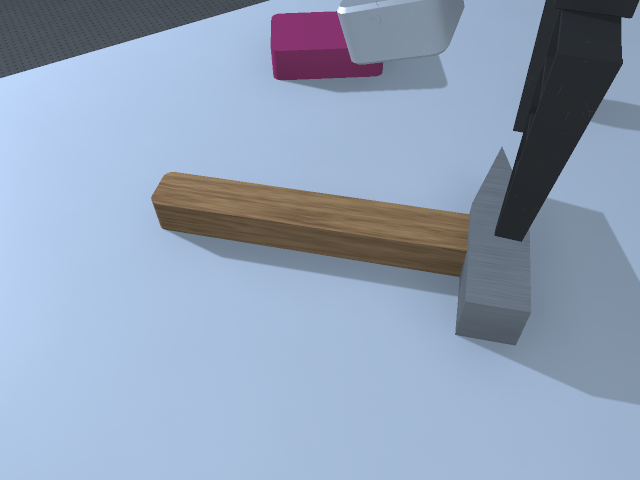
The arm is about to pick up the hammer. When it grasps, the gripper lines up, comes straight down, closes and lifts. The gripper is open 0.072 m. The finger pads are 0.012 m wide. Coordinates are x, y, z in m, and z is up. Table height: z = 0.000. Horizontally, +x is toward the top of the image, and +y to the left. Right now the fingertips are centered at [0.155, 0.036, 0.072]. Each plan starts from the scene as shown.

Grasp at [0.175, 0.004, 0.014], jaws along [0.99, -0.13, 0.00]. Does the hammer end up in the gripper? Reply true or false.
false

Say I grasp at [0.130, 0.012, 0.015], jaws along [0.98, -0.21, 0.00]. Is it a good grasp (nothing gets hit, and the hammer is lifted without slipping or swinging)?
No

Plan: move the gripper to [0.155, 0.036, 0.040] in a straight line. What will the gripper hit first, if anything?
Nothing
